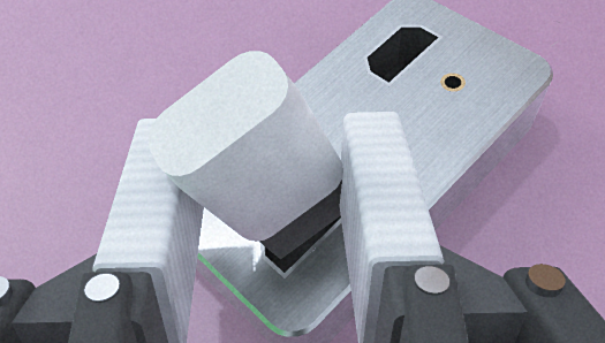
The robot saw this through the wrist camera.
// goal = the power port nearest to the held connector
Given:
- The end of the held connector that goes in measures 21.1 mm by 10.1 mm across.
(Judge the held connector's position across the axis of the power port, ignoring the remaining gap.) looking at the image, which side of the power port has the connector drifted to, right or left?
right
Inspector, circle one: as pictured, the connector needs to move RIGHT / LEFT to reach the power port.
Left
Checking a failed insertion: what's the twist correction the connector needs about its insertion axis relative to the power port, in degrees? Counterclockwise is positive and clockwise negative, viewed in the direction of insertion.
15°
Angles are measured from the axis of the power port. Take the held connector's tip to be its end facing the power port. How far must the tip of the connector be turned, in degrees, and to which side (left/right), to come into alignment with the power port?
15 degrees, left
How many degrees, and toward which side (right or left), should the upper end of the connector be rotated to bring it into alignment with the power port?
15° to the right
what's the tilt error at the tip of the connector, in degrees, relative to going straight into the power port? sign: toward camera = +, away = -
-4°
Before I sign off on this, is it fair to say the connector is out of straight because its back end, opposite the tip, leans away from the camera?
No
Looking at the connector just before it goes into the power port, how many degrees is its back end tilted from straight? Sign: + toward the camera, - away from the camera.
+4°
